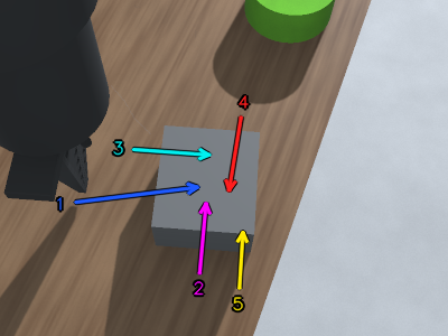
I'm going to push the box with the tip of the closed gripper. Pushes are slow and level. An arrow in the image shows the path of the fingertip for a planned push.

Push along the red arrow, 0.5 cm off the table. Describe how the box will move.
It slides, and turns clockwise by about 20° (seen from above).

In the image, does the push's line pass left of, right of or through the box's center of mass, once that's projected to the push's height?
Right of it

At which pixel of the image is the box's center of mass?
(207, 189)

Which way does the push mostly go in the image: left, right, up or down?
down

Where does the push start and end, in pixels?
From (241, 117) to (229, 190)
